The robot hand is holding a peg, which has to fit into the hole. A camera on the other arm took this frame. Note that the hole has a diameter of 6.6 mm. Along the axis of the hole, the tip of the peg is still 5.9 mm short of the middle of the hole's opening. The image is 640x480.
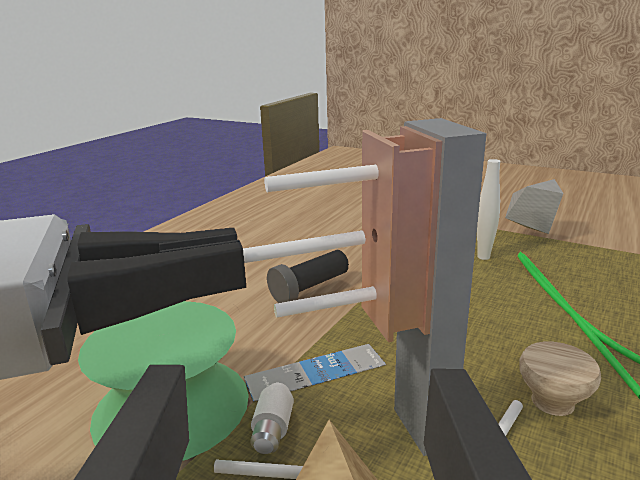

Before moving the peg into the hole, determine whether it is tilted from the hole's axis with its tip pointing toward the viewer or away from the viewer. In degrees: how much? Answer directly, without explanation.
0°
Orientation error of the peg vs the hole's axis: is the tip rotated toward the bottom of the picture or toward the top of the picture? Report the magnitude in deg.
0°
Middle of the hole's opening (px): (374, 235)
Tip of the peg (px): (362, 237)
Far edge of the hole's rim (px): (372, 235)
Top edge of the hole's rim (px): (373, 228)
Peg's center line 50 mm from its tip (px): (255, 254)
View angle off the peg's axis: 71°
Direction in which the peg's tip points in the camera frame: [0.96, -0.15, 0.25]
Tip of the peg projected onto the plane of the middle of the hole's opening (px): (374, 235)
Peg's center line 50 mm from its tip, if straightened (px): (255, 253)
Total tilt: 0°
